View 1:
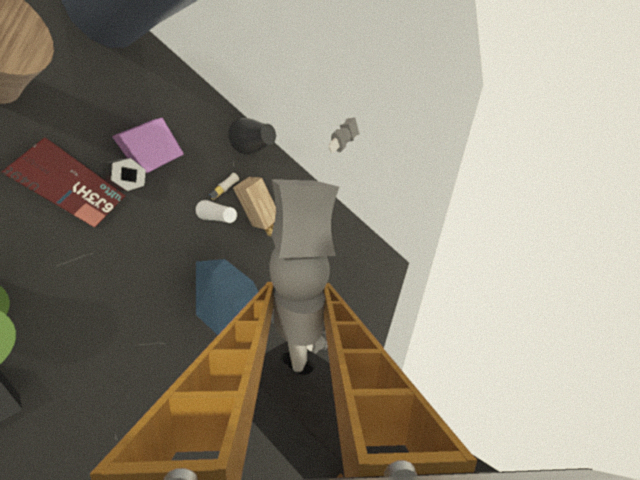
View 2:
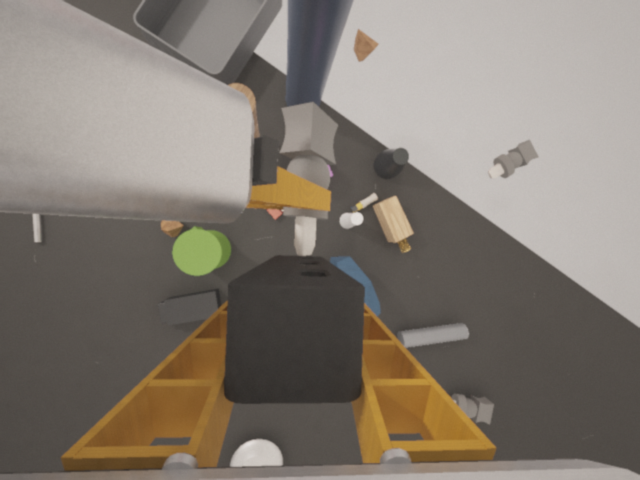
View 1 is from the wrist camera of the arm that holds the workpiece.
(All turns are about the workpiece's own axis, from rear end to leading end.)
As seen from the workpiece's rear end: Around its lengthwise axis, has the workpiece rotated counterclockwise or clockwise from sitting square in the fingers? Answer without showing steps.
counterclockwise
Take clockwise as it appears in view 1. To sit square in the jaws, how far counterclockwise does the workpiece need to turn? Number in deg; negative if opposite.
-11
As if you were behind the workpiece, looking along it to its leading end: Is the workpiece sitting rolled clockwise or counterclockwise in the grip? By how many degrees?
11 degrees counterclockwise
